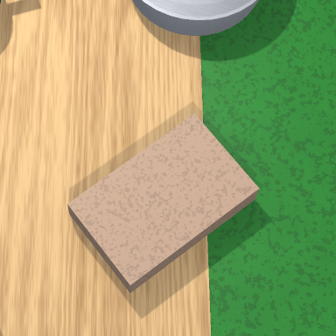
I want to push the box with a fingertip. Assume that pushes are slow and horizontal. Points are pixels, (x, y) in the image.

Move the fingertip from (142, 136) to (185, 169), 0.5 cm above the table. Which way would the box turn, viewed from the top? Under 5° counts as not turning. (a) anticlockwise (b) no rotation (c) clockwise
c

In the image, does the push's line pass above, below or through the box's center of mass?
Above it

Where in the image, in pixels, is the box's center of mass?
(162, 201)
